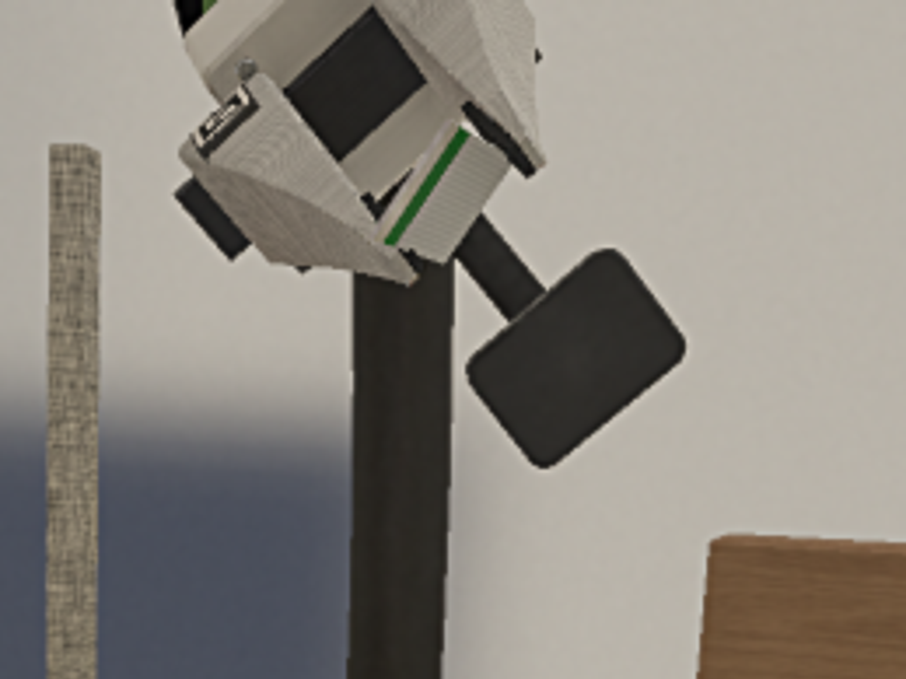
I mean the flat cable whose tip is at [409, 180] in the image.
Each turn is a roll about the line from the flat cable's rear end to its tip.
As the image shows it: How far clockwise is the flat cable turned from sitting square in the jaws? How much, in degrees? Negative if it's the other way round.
-11.1

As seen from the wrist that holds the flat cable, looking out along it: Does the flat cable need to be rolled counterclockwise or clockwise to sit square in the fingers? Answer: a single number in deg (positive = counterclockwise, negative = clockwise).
+11.1

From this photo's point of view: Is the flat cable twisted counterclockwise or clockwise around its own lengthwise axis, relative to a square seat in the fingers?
Counterclockwise
